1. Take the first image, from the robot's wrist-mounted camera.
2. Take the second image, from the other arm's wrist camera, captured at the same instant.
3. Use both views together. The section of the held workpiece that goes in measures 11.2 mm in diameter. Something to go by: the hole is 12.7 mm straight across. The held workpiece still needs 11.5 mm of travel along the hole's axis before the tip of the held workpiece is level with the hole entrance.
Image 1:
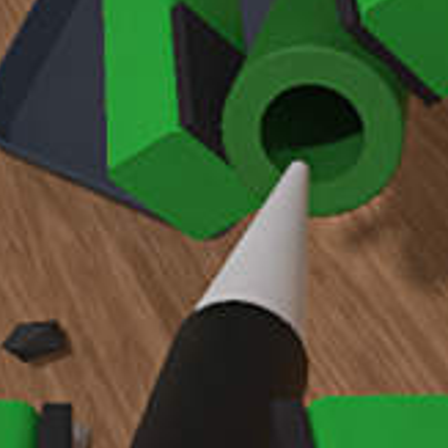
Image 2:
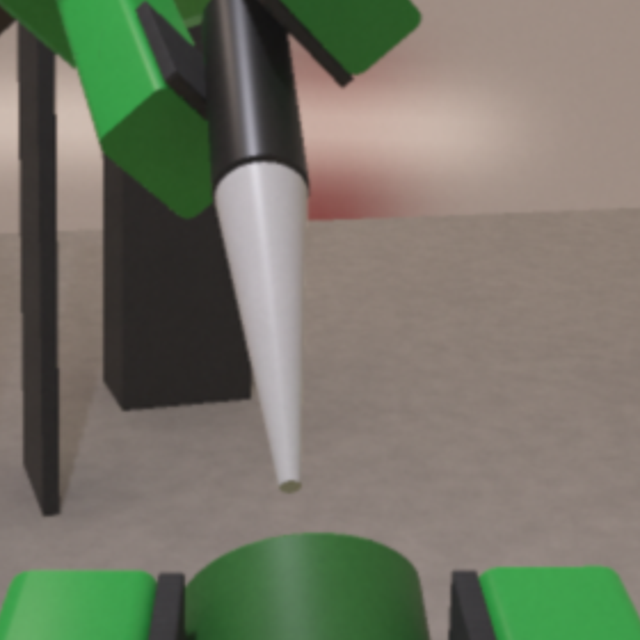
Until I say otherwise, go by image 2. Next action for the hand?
It's lined up and straight, so guide it straight in.
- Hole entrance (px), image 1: (311, 134)
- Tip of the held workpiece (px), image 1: (298, 170)
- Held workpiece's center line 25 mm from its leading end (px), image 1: (267, 272)
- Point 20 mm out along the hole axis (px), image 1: (290, 202)
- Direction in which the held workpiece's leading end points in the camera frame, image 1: [0.19, -0.27, 0.94]
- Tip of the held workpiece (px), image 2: (290, 486)
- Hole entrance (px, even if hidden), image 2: (300, 595)
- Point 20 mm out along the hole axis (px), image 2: (283, 417)
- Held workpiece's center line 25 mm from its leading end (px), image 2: (271, 296)
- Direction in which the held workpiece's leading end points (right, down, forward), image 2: [0.10, 0.70, -0.71]
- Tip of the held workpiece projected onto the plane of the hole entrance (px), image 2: (301, 594)
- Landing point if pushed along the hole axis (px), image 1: (310, 133)
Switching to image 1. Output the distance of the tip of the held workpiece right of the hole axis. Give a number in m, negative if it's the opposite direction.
-0.0002
